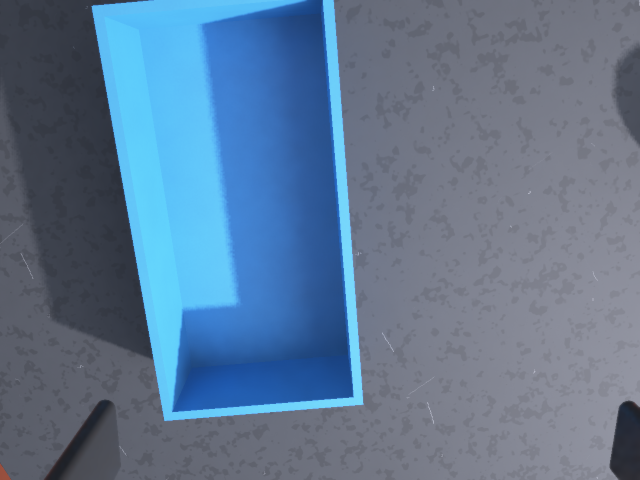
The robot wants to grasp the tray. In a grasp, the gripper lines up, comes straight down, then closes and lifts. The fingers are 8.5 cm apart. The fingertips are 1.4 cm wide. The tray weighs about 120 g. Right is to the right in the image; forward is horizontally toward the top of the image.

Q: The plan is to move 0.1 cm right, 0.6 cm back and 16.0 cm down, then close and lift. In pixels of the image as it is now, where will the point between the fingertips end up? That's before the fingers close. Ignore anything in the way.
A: (336, 237)

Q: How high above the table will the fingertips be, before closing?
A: 2.3 cm

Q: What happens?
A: It's held firmly, and lifts cleanly.
